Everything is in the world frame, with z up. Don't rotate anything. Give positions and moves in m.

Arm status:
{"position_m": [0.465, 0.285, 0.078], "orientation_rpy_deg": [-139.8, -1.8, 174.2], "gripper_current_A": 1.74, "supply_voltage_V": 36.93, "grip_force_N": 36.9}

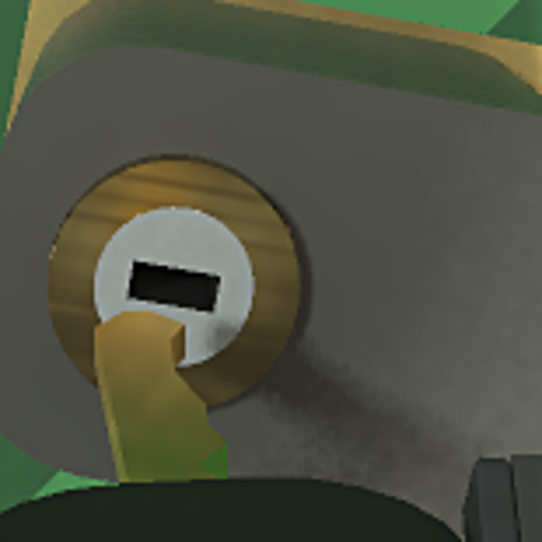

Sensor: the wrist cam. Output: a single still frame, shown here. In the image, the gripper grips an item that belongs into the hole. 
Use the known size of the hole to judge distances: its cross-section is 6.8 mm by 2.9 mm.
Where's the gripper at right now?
[0.465, 0.285, 0.078]

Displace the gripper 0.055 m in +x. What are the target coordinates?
[0.520, 0.285, 0.078]
